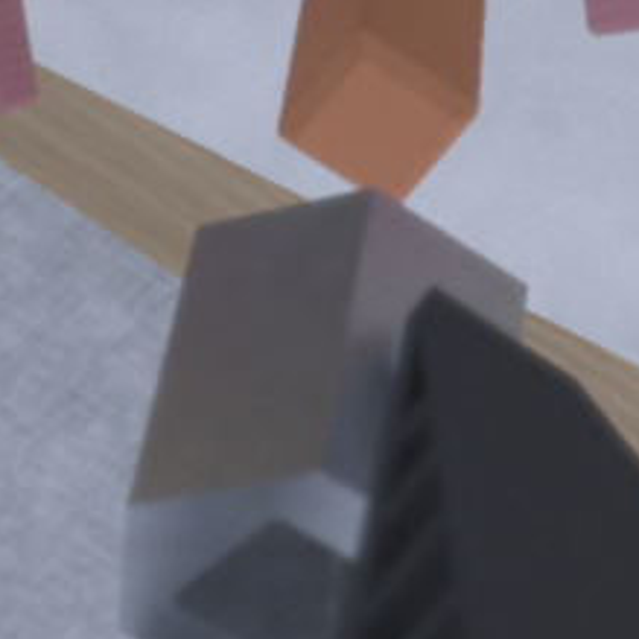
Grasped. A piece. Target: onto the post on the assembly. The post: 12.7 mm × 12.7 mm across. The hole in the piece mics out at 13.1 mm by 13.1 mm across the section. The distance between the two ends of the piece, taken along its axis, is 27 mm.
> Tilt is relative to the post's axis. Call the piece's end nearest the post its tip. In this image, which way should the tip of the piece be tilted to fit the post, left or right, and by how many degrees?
Left, 2 degrees
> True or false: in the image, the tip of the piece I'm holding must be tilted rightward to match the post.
False
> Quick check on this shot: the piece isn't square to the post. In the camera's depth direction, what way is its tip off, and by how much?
Toward the camera, 12°
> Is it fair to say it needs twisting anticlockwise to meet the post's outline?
Yes
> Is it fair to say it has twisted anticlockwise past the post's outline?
No
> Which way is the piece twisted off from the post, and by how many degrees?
Clockwise, 3°
